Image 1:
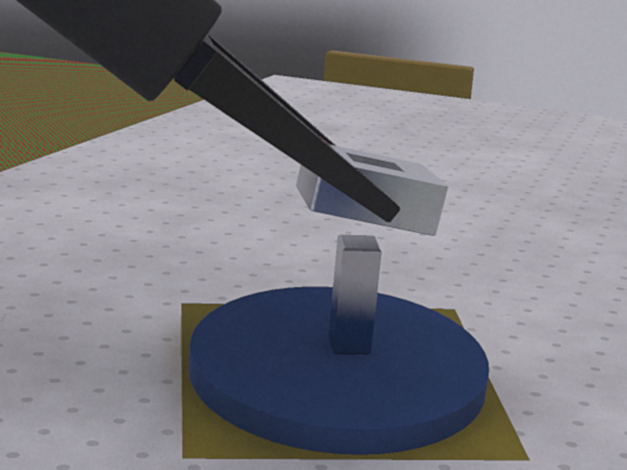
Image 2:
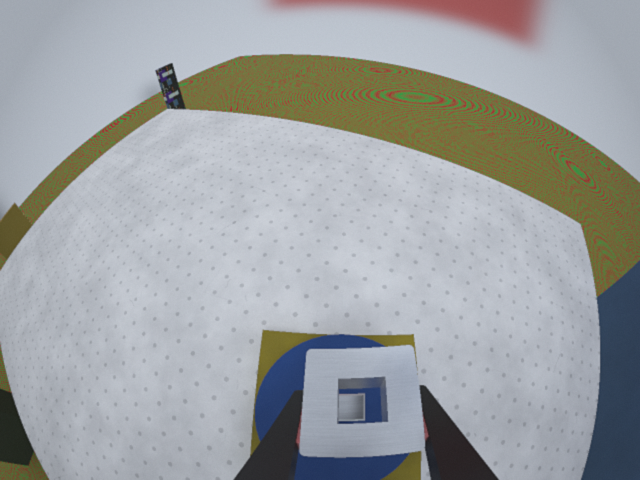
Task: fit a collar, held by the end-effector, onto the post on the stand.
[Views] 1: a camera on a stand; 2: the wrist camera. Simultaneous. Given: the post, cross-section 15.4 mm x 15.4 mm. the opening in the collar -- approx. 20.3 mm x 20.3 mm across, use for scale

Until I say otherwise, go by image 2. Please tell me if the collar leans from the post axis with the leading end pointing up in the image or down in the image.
down
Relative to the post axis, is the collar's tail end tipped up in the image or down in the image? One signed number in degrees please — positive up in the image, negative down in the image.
10
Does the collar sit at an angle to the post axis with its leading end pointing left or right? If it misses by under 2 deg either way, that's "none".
right
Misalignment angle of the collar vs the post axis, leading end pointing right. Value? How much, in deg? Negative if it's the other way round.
8
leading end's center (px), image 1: (362,210)
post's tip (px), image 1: (359,241)
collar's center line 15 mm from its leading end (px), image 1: (372,172)
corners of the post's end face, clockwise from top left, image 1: (340,234), (373,235), (379,248), (344,247)
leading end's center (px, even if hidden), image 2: (360,407)
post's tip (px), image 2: (351,407)
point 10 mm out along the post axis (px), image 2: (354,407)
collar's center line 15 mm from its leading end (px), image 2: (361,402)
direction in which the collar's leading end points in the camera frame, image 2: [0.09, 0.74, 0.67]
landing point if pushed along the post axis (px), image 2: (354,407)
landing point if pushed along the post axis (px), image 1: (359,243)
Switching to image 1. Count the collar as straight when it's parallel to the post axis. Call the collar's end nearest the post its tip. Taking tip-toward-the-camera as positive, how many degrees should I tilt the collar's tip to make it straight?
-11 degrees
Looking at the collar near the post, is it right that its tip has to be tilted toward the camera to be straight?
No
